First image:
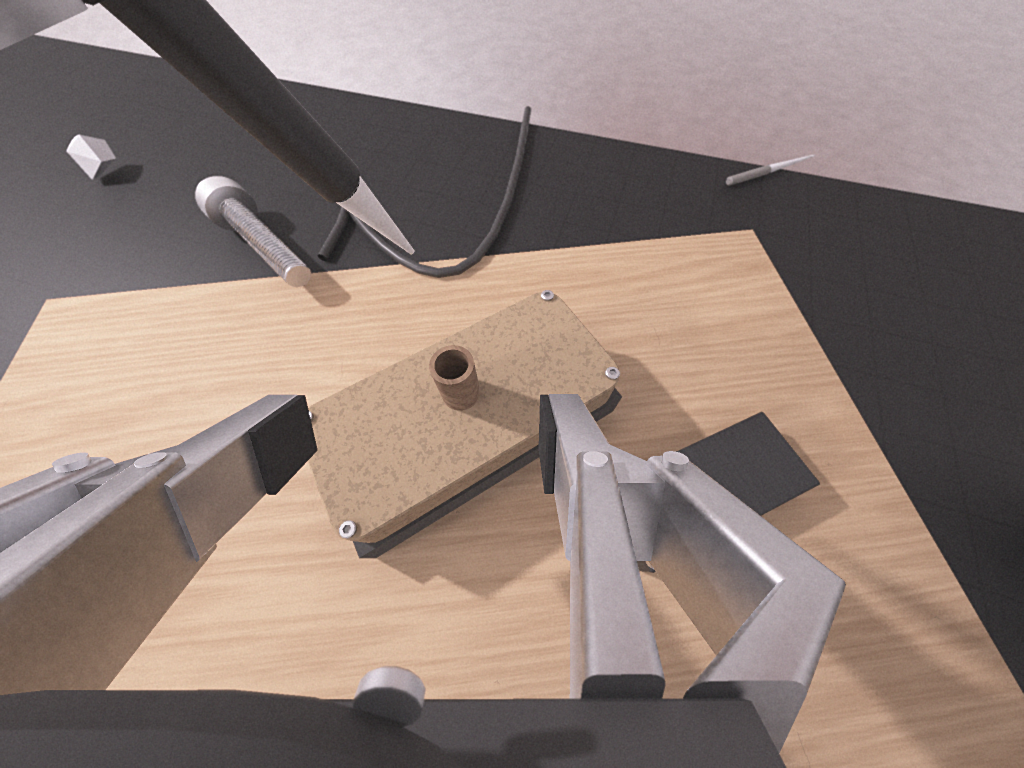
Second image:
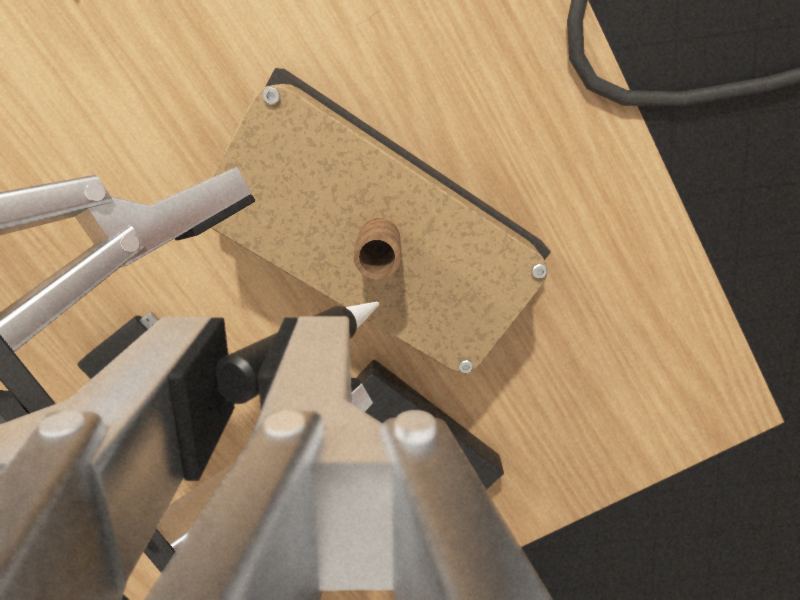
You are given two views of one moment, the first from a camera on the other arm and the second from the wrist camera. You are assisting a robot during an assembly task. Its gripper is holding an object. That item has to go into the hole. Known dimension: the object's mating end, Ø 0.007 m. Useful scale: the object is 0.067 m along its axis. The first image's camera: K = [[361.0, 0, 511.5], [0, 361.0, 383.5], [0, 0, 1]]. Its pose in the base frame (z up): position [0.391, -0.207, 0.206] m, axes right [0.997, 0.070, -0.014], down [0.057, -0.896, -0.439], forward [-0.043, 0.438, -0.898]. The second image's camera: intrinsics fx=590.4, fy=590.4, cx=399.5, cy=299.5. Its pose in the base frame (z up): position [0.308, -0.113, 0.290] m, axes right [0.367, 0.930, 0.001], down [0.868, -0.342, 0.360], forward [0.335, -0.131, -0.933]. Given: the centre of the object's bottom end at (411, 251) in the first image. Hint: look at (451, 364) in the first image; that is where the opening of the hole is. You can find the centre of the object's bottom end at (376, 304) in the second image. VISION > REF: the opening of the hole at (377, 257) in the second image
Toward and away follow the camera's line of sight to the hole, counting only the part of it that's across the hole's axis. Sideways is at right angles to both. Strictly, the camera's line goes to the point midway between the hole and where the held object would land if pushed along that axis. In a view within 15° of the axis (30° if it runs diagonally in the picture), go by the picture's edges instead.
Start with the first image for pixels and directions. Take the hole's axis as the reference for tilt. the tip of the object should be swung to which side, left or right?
left

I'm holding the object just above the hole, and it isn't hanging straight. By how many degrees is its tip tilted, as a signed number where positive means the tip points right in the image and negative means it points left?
20°

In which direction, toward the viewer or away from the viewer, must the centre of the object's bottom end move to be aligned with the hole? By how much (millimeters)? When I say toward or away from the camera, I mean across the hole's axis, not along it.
3 mm toward

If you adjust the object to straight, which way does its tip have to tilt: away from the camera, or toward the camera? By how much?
Toward the camera, 7 degrees

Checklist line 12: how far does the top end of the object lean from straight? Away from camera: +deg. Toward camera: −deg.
-7°

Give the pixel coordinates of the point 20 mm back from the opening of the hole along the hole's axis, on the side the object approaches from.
(441, 333)

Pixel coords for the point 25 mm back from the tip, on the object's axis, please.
(335, 176)

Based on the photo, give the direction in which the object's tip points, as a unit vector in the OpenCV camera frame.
[0.30, 0.20, 0.93]

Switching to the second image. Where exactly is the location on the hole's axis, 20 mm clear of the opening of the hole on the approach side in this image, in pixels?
(374, 275)

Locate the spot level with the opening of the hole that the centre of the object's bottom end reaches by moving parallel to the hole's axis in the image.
(382, 250)

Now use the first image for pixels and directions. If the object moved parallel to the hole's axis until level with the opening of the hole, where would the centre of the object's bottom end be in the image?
(448, 357)

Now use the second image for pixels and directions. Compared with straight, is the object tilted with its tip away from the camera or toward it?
It's tilted with its tip away from the camera.

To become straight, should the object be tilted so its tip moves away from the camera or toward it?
It should be tilted so its tip moves toward the camera.
